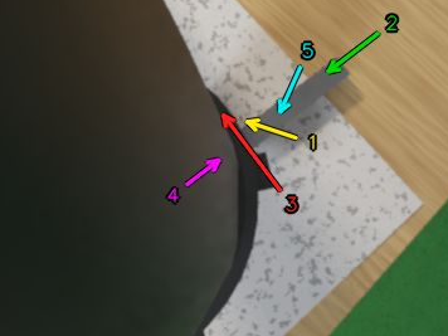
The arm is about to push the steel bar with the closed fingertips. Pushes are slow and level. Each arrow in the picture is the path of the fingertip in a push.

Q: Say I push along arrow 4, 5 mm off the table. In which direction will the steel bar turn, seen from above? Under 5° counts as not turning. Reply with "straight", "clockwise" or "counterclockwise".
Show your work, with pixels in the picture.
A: The push goes from (187, 184) to (218, 160).
In the picture, it goes mostly right.
The center of mass is at (279, 114).
The push's line passes through the center of mass.
Pushing right, through the center of mass, slides it with almost no turn.
Answer: straight
